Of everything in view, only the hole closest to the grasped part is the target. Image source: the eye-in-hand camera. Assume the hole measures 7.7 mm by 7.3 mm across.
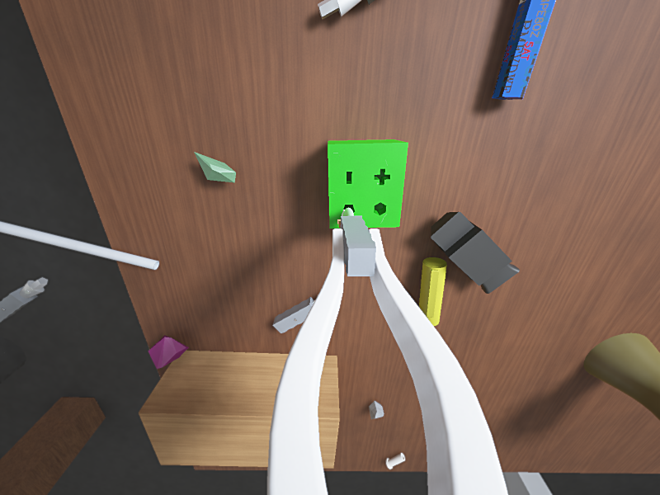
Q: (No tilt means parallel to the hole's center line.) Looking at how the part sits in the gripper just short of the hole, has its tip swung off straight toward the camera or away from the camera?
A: Its tip has swung 2.2° away from the camera.

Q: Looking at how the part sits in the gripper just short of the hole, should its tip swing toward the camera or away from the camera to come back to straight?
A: Its tip should swing 2.2° toward the camera.

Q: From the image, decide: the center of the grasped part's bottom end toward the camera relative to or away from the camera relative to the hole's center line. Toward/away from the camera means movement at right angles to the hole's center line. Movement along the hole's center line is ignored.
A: away

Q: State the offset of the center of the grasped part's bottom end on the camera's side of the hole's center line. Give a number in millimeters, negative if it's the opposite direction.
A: -1.7

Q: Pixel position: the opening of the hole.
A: [348, 209]

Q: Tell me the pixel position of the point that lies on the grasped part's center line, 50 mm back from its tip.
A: [356, 245]

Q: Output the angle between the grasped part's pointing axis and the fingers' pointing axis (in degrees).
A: 20.2°

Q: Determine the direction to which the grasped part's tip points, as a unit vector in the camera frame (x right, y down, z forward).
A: [-0.02, -0.39, 0.92]

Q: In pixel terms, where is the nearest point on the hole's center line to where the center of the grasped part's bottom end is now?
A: [348, 210]

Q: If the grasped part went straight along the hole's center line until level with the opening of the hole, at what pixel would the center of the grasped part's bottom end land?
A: [346, 213]

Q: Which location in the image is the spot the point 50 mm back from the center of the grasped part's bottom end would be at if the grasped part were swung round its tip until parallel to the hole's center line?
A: [354, 250]
